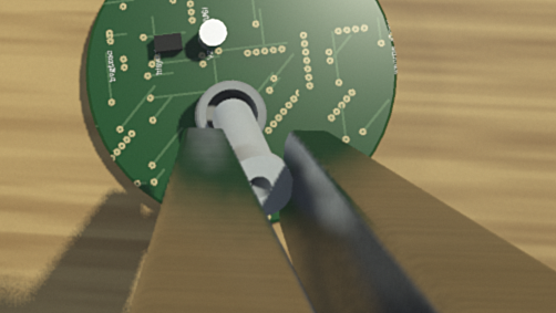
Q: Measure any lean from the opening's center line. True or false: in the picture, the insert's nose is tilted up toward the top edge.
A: True
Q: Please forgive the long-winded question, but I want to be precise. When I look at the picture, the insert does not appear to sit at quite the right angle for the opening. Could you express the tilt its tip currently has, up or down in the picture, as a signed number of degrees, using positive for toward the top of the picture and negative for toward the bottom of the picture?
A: +21°
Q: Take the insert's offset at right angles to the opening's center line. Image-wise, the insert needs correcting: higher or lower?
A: Higher
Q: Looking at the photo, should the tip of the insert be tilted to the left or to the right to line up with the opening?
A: To the right.
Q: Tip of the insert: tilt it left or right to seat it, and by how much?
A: Right by 3°
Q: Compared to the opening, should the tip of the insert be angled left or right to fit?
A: Right.
